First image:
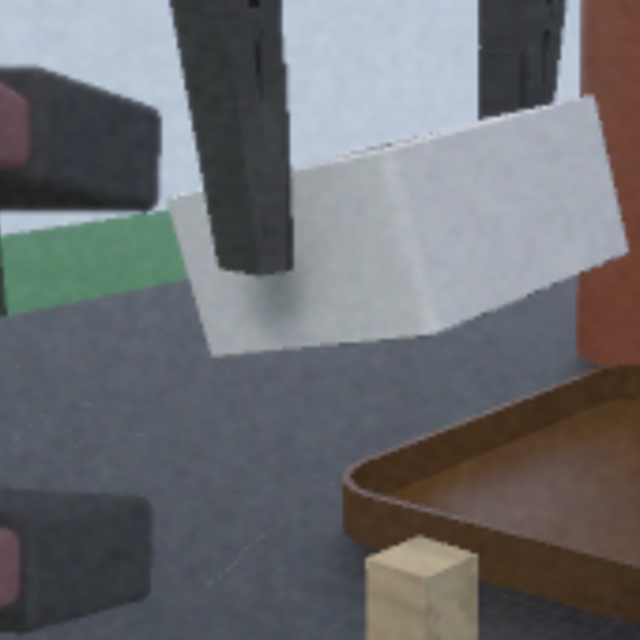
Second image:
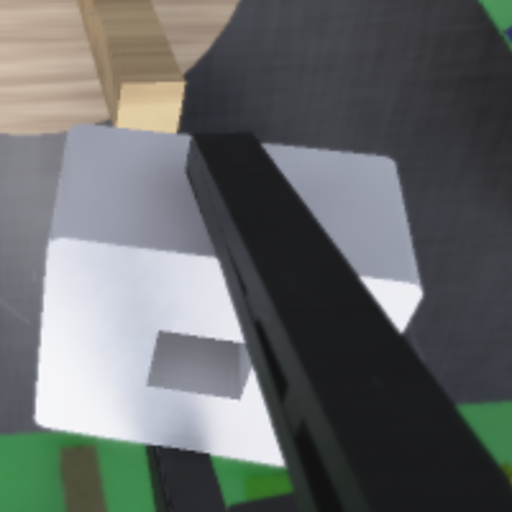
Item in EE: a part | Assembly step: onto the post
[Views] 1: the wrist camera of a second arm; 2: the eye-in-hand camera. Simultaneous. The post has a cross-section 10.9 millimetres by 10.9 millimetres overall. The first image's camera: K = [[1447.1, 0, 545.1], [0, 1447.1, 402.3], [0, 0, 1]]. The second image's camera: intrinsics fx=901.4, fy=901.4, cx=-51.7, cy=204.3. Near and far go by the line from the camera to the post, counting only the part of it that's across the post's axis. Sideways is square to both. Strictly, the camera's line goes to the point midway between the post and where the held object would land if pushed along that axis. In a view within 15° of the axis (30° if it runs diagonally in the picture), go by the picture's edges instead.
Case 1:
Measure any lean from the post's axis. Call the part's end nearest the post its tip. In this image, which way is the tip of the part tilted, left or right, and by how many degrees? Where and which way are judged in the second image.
Right, 14 degrees
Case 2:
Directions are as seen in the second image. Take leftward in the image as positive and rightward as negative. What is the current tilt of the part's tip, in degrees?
-14°
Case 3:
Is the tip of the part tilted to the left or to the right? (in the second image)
The tip is tilted to the right.
